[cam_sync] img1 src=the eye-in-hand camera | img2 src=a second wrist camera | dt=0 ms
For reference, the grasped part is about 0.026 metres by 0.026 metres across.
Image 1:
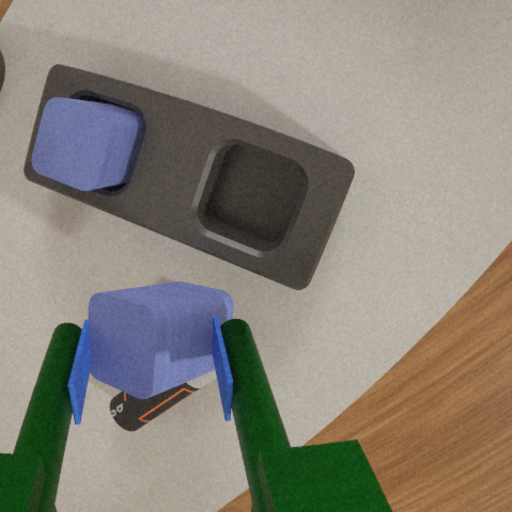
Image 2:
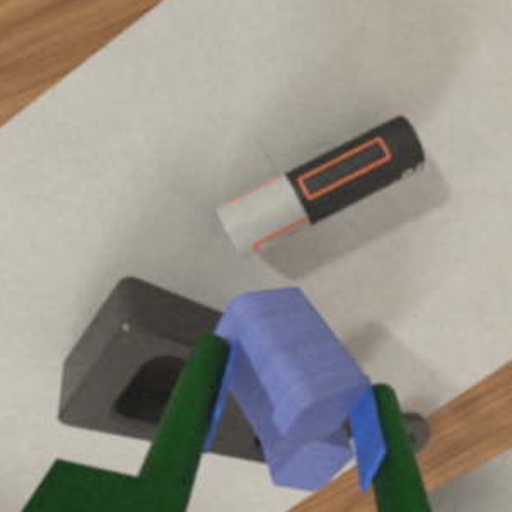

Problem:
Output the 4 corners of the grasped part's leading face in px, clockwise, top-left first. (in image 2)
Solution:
(232, 293), (305, 285), (273, 341), (203, 356)
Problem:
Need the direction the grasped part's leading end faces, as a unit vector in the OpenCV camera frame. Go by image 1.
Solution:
[0.59, -0.05, 0.81]
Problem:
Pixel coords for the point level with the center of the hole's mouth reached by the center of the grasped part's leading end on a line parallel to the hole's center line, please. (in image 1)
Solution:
(204, 315)
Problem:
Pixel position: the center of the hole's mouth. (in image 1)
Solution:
(248, 198)
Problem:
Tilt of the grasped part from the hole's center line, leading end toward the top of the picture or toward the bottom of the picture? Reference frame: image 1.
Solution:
Down
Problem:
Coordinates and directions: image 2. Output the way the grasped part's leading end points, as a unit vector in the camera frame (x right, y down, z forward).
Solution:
[-0.57, -0.69, 0.45]
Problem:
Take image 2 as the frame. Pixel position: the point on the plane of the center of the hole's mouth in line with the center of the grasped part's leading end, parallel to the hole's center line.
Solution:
(249, 304)
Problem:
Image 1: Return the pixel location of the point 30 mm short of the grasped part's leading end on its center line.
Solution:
(135, 340)
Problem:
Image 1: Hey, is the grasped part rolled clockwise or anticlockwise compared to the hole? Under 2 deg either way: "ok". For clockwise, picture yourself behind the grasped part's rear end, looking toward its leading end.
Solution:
Anticlockwise
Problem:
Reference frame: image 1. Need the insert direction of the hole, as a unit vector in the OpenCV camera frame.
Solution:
[0.27, -0.23, 0.93]
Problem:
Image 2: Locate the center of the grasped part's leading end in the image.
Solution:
(255, 320)
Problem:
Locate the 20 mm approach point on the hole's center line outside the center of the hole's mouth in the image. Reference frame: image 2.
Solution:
(180, 446)
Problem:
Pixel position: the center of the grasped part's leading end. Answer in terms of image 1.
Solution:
(197, 324)
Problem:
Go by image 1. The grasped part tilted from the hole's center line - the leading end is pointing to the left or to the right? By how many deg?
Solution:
Right, 20 deg
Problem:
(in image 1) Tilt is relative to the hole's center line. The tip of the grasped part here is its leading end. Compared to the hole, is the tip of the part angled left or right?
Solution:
Right.
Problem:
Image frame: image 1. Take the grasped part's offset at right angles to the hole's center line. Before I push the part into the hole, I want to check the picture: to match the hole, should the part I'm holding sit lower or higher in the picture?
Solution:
higher
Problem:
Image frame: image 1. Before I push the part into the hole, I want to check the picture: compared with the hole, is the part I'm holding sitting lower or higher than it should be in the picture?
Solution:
lower
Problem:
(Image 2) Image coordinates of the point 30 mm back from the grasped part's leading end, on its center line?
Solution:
(308, 399)
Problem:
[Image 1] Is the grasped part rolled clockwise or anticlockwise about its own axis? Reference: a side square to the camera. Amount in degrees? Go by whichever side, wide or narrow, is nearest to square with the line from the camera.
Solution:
Clockwise, 25 deg
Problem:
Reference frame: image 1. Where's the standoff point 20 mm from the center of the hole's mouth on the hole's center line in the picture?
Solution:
(236, 206)
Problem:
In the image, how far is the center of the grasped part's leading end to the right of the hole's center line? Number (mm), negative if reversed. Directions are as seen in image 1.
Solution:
-14
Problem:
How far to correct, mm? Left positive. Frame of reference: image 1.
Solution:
-14 mm
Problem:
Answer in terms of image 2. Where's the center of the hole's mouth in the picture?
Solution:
(174, 397)
